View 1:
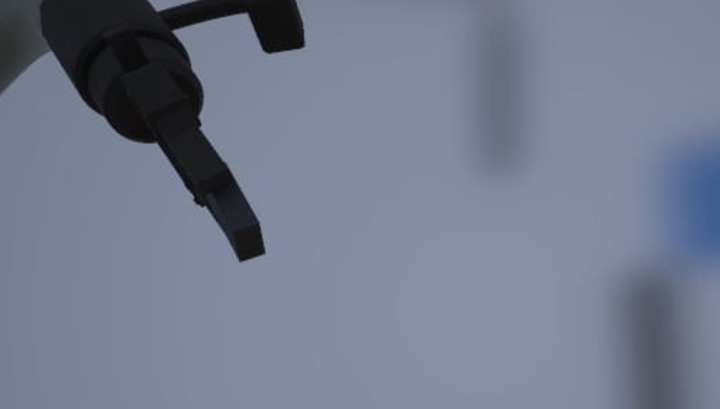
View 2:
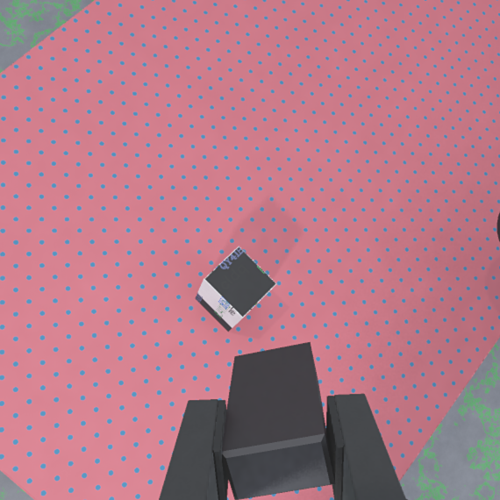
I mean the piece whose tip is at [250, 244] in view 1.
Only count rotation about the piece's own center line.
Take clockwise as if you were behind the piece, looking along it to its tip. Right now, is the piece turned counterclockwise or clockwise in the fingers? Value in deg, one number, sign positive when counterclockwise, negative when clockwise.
+10

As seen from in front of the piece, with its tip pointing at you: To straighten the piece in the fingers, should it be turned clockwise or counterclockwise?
counterclockwise

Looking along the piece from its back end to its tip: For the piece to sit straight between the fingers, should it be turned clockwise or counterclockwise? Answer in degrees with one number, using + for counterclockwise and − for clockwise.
-10
